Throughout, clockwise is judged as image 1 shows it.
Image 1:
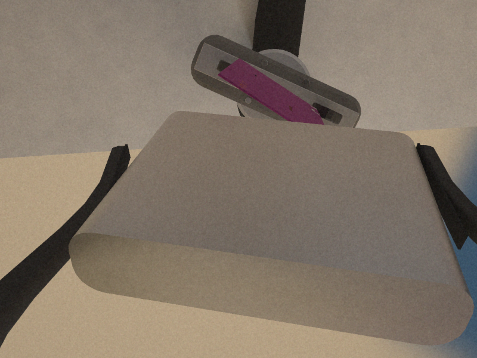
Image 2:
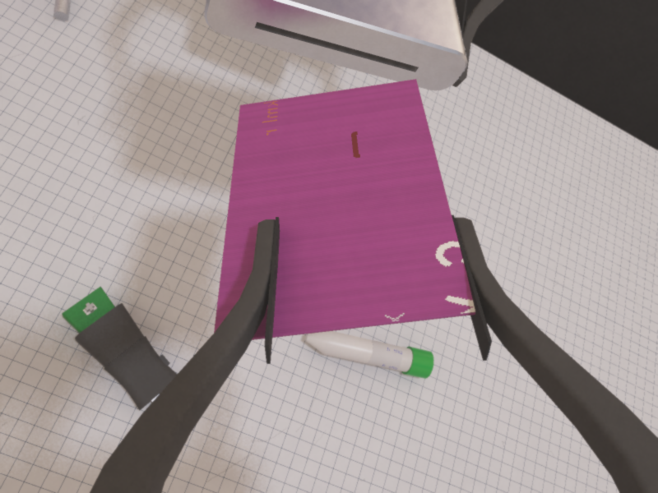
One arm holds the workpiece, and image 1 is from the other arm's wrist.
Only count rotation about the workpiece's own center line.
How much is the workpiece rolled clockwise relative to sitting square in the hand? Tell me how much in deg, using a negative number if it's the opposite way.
8
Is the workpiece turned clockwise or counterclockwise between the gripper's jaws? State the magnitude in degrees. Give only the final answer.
Clockwise, 8°
